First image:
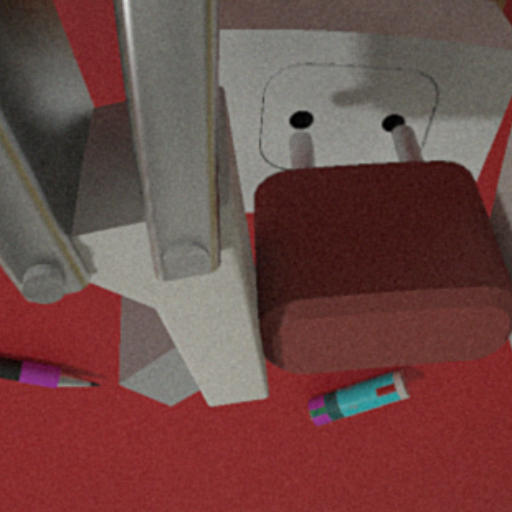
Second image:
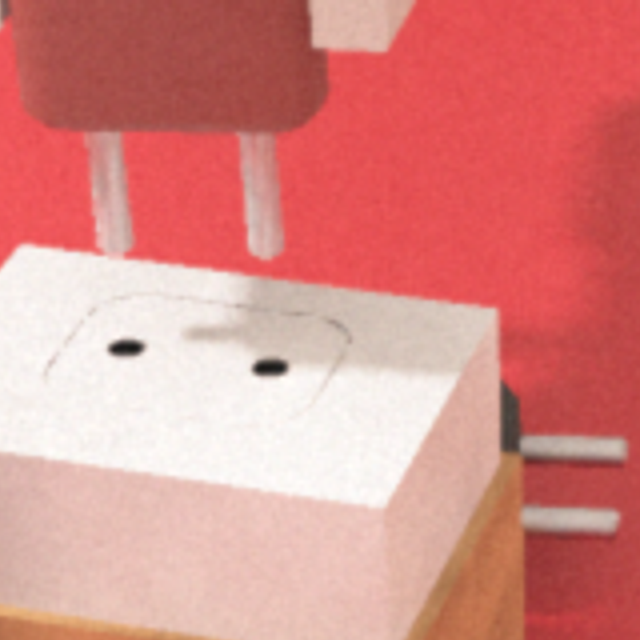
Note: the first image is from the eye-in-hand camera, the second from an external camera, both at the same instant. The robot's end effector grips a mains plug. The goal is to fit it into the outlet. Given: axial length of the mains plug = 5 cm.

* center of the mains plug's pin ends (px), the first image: (351, 135)
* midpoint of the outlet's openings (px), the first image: (348, 121)
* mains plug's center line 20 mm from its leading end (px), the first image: (365, 202)
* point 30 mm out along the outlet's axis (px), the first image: (373, 221)
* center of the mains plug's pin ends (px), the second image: (191, 250)
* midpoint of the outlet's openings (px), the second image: (198, 358)
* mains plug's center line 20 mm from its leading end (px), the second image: (176, 96)
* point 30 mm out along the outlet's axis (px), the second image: (180, 136)
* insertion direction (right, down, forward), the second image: [0.00, 0.77, 0.64]
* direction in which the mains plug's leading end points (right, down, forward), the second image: [0.03, 0.81, 0.59]
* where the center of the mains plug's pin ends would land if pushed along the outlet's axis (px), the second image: (198, 335)
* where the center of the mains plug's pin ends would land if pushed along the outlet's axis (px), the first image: (342, 99)

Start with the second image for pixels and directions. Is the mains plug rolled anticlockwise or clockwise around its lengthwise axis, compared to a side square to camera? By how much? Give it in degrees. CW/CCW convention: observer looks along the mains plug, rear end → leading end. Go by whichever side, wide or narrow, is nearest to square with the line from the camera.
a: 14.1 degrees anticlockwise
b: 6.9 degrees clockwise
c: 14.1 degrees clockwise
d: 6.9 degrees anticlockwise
c

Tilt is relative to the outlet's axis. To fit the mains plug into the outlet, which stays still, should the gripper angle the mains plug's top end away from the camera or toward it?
Angle the top end 3.8 degrees toward the camera.

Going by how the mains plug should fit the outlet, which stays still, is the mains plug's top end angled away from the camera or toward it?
The top end is angled 3.8 degrees away from the camera.

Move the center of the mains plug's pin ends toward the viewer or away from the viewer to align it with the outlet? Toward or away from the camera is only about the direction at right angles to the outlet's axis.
toward

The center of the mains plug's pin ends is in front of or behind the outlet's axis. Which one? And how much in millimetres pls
6 mm behind

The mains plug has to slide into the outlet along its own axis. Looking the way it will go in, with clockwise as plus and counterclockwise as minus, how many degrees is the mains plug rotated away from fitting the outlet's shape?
-8.7°

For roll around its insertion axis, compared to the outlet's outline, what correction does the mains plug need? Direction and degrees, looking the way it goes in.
Clockwise 8.7°
